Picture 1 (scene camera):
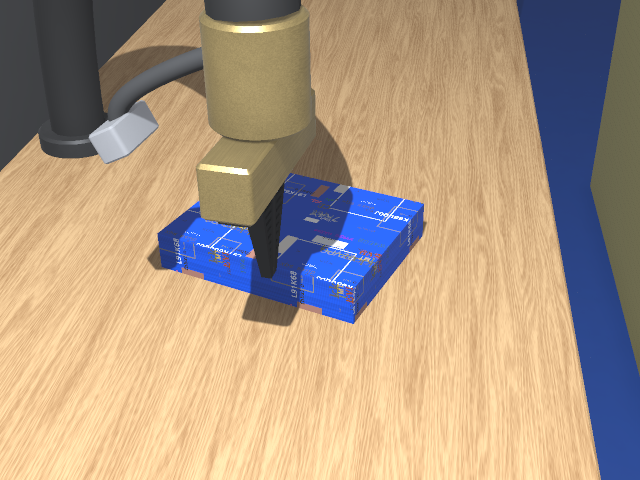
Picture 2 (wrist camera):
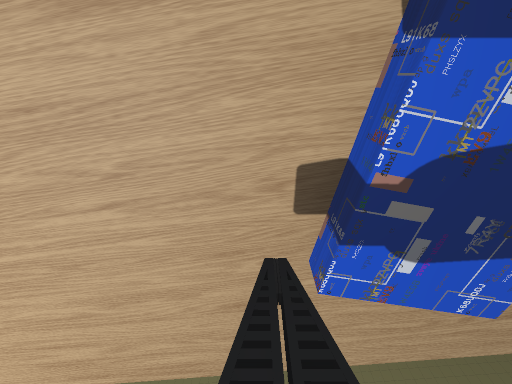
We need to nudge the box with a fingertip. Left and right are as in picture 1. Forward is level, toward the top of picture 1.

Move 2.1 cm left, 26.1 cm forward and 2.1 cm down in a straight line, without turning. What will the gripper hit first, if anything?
Nothing
